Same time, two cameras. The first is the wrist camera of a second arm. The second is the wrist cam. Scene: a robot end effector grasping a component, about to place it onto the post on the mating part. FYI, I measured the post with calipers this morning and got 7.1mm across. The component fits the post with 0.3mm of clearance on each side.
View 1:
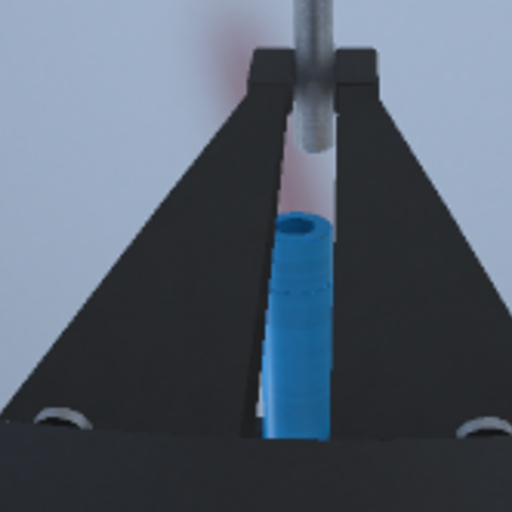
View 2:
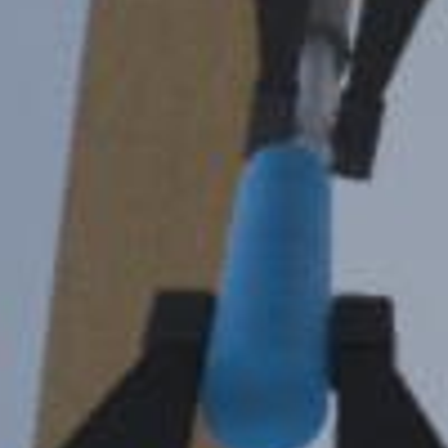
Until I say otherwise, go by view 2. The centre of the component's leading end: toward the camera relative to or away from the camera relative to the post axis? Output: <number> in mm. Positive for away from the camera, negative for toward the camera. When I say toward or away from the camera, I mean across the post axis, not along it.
-0.3
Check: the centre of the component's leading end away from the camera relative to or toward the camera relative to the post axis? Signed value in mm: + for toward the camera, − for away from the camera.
0.3
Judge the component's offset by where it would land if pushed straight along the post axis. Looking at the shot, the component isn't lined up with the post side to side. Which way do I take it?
Right
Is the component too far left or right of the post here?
left
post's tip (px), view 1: (314, 147)
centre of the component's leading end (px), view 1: (295, 226)
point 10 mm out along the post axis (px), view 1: (315, 197)
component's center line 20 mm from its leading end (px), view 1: (297, 317)
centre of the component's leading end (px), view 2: (286, 184)
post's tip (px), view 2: (311, 154)
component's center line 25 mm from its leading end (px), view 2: (280, 243)
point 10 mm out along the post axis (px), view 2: (310, 174)
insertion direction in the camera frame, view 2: [0.04, -0.25, 0.97]
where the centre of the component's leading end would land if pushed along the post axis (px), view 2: (289, 151)
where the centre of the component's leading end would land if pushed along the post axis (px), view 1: (294, 146)
